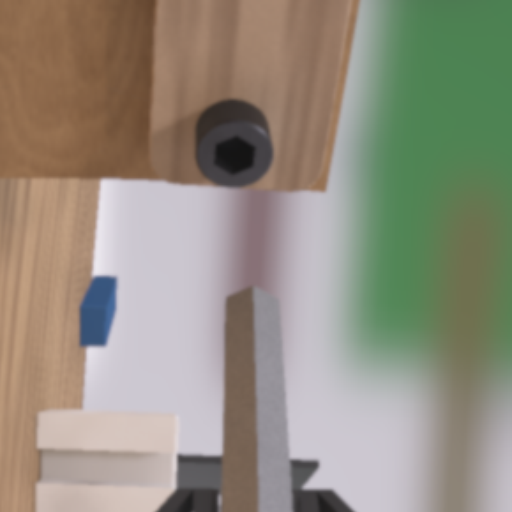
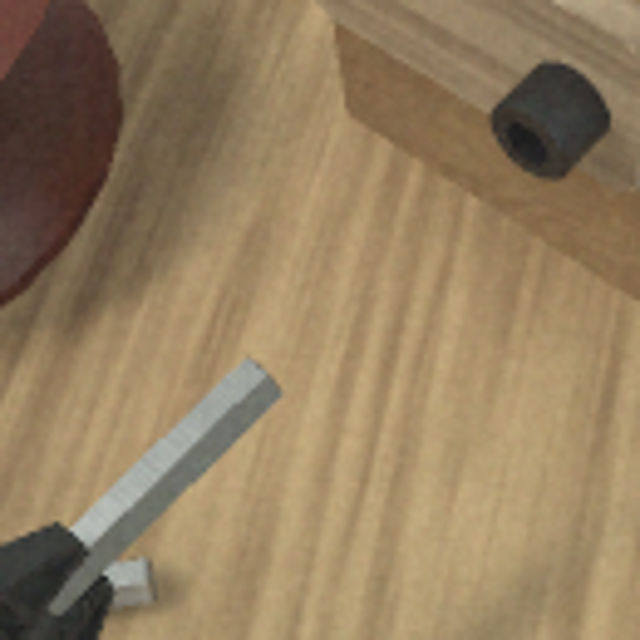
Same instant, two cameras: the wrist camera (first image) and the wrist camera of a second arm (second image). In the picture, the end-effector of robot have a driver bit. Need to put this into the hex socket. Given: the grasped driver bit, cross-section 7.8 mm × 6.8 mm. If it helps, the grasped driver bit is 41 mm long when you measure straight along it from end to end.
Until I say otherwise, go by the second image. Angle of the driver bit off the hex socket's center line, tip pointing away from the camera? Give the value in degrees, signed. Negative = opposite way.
-3

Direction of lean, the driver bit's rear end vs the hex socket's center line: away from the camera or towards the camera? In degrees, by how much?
Away, 3°

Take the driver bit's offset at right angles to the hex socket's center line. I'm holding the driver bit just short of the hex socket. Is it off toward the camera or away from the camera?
It's off away from the camera.

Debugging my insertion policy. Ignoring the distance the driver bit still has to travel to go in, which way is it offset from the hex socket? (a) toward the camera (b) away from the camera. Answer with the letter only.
b
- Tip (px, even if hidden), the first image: [251, 308]
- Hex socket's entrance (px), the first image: [234, 155]
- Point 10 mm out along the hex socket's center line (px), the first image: [237, 181]
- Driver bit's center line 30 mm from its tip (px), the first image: [255, 477]
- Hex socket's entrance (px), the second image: [527, 143]
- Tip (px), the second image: [264, 376]
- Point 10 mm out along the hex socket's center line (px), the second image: [482, 188]
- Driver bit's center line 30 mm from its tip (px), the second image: [98, 538]
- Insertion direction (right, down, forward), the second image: [0.61, -0.66, 0.43]
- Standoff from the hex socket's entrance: 50.6 mm
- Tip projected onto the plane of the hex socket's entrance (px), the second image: [510, 134]
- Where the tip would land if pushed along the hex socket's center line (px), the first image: [234, 140]
